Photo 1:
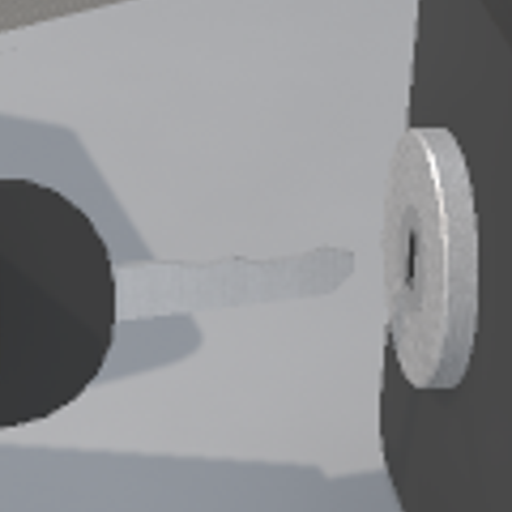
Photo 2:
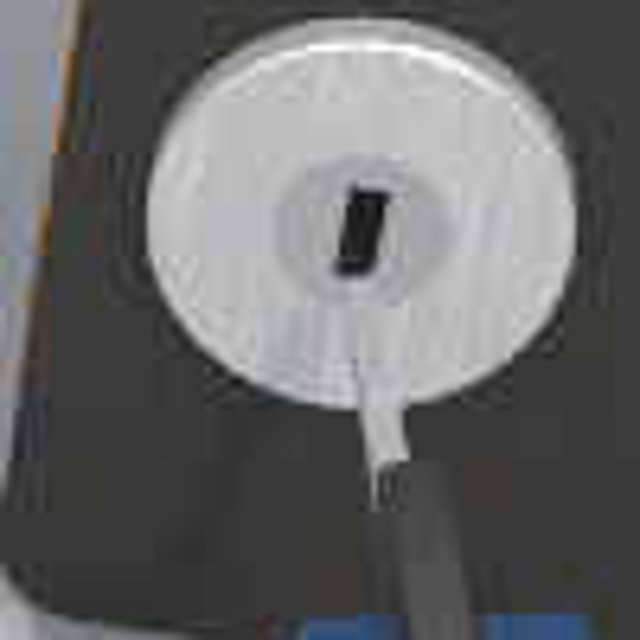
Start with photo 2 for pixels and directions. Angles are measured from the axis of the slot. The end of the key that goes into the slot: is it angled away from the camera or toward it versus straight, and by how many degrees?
Toward the camera, 2°
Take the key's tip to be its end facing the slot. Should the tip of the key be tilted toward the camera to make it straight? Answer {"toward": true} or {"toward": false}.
{"toward": false}
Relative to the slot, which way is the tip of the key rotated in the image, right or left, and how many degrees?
Left, 7 degrees
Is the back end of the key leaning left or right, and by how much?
Right, 7°
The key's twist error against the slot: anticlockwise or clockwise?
The twist error is anticlockwise.
